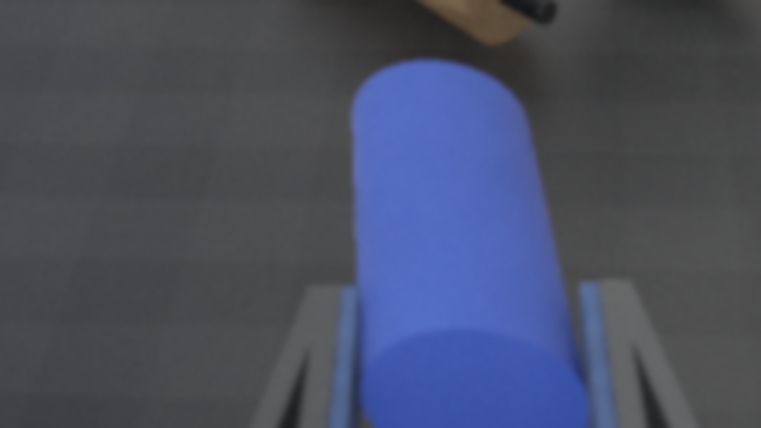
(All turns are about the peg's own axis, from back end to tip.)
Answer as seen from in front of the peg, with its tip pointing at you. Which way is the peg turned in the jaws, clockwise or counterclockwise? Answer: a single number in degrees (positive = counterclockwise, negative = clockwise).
16

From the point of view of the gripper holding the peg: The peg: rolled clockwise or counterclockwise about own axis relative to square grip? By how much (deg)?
clockwise, 16 deg
